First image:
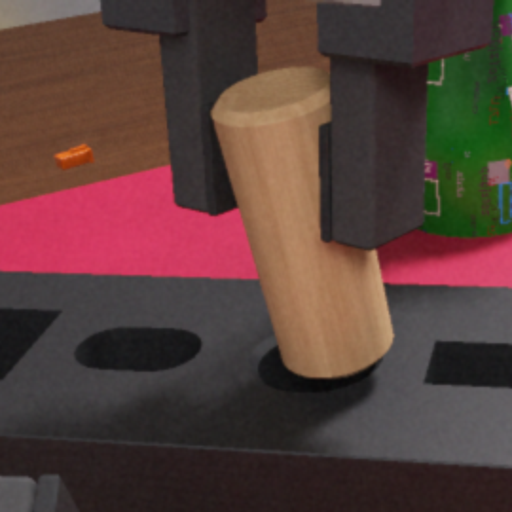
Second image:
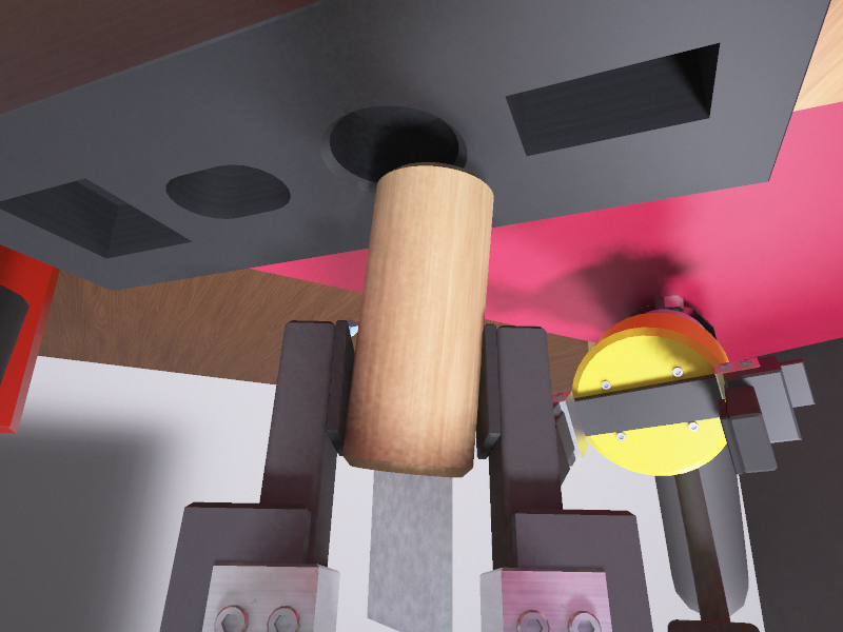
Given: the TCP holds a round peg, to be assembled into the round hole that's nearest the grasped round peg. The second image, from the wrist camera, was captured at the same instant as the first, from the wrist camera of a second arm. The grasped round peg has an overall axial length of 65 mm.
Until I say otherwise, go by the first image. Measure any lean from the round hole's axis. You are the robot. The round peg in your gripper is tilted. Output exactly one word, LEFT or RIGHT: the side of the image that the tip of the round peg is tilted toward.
RIGHT

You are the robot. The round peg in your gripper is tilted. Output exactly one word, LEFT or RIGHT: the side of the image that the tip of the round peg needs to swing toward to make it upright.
LEFT

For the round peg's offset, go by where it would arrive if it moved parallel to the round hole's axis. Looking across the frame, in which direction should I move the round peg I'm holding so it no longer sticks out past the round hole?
To the left.

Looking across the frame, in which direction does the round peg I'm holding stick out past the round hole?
To the right.

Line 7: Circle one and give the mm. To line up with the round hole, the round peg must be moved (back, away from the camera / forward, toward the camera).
Back, away from the camera, 8.8 mm

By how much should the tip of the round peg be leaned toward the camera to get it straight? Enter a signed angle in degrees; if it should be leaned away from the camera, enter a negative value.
2°

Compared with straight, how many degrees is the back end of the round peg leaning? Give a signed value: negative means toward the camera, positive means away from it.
-2°
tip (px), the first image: (338, 351)
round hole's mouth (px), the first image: (316, 356)
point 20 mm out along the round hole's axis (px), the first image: (308, 285)
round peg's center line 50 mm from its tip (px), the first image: (290, 157)
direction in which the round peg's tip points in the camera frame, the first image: [0.18, 0.76, 0.62]
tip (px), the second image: (435, 187)
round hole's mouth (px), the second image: (394, 156)
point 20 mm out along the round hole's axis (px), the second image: (390, 232)
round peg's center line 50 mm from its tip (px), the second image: (413, 399)
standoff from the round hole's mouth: 6.0 mm
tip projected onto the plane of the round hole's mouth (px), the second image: (436, 166)
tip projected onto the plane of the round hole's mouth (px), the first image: (340, 372)

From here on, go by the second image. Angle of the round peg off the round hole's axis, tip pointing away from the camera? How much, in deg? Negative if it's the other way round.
-6
